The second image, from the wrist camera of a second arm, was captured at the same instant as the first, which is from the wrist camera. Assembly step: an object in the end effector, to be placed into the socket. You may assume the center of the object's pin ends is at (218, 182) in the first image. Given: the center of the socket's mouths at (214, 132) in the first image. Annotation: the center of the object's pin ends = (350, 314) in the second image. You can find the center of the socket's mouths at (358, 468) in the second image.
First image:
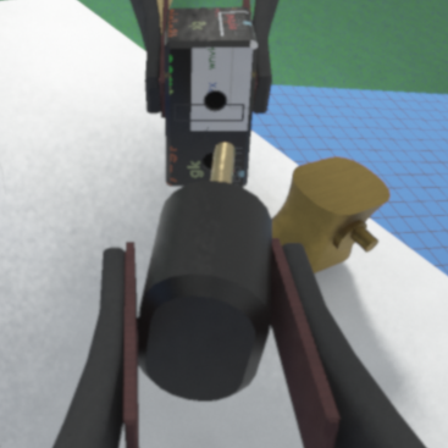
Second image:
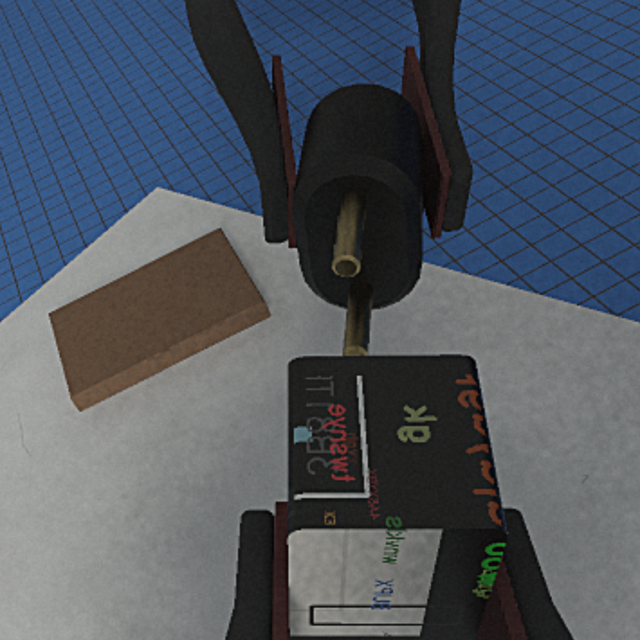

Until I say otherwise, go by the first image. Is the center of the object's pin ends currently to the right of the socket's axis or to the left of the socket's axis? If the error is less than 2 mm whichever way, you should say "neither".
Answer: neither

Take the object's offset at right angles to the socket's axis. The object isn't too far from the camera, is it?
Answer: No, it isn't.

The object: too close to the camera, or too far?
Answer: Too close

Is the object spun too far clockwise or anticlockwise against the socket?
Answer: clockwise

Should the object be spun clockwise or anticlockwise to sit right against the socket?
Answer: anticlockwise

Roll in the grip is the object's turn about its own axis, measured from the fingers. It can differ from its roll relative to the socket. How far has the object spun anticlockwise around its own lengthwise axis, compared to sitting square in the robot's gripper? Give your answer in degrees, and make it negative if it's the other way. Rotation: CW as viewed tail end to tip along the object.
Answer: -6

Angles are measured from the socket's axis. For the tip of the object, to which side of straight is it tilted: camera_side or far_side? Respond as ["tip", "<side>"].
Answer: ["tip", "camera_side"]

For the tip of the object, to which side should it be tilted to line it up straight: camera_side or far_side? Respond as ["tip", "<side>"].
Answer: ["tip", "far_side"]
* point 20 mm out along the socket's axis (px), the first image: (216, 173)
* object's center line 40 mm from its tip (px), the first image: (201, 318)
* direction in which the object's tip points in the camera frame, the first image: [0.21, -0.59, 0.78]
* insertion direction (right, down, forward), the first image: [0.10, -0.54, 0.84]
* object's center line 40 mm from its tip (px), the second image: (363, 178)
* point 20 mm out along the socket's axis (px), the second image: (352, 365)
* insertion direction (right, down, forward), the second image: [-0.02, 0.76, -0.65]
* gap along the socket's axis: 28 mm
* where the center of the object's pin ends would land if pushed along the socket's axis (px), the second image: (360, 456)
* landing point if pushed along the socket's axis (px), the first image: (214, 122)

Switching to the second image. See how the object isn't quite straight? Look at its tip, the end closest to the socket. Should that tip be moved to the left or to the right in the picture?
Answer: Right

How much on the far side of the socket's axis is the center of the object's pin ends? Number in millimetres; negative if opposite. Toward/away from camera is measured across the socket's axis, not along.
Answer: -3

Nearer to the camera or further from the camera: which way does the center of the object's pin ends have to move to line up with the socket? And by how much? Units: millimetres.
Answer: further, 3 mm
